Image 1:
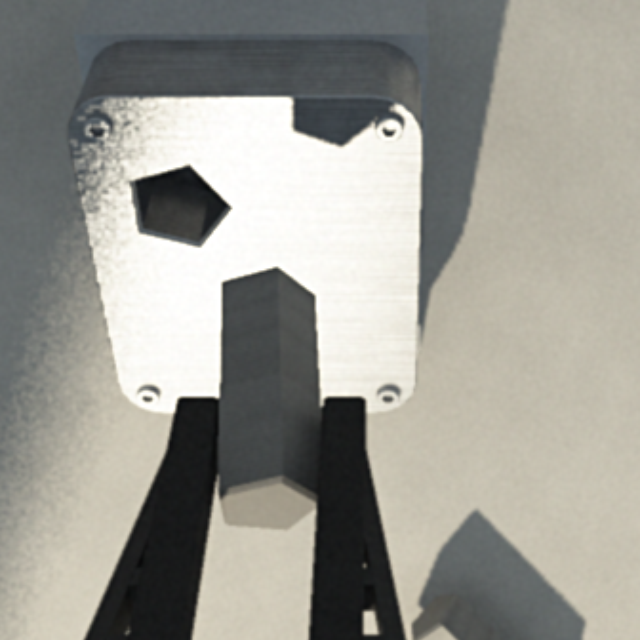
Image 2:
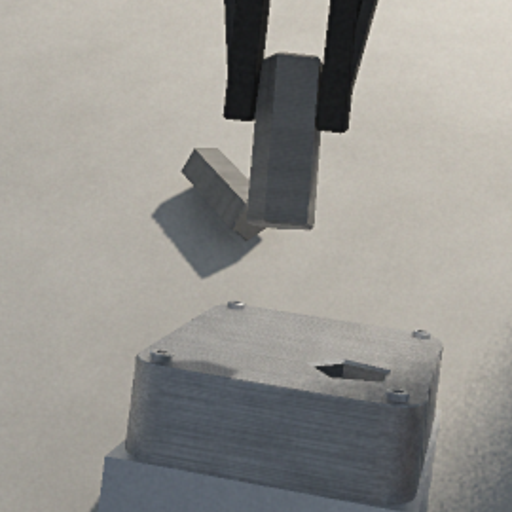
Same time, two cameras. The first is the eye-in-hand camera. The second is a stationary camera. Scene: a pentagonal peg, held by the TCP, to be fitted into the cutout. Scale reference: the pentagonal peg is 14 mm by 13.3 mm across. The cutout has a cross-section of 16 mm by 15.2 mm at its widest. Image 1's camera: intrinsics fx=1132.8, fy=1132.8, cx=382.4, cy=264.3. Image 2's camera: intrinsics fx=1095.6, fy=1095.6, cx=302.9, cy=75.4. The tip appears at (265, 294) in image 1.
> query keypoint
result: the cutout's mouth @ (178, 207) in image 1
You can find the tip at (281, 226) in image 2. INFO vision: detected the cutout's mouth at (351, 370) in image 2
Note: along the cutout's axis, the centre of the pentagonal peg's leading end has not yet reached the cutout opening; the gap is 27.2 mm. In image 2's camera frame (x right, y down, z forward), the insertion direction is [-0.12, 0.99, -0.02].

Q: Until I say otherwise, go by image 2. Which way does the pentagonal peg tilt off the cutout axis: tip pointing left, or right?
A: right
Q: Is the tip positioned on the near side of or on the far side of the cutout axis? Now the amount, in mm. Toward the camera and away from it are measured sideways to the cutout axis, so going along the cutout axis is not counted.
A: 1.7 mm to the near side
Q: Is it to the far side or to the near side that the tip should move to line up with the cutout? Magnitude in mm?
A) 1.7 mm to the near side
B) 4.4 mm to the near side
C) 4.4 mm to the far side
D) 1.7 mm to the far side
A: D
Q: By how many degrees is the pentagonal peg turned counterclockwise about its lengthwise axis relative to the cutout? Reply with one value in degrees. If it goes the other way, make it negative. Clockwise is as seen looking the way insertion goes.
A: 0
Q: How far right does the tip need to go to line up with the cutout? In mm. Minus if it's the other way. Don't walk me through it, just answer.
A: 17.5
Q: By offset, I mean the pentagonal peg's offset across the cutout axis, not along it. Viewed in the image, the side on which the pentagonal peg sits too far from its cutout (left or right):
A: Left
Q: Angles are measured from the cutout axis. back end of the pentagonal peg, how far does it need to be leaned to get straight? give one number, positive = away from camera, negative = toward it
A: -11°
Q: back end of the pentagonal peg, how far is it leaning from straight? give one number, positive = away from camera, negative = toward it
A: +11°
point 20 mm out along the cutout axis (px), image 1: (160, 284)
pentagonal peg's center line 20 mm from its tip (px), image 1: (266, 409)
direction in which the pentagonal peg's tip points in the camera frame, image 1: [-0.08, -0.77, 0.64]
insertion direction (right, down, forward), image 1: [0.00, -0.63, 0.77]
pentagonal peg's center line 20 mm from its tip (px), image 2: (289, 129)
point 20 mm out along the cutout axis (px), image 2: (363, 271)
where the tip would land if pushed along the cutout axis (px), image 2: (265, 361)
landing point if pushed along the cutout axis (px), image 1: (278, 186)
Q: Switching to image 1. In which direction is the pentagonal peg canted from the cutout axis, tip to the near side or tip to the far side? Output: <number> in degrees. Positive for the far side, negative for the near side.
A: -10
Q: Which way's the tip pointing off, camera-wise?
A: Toward the camera.
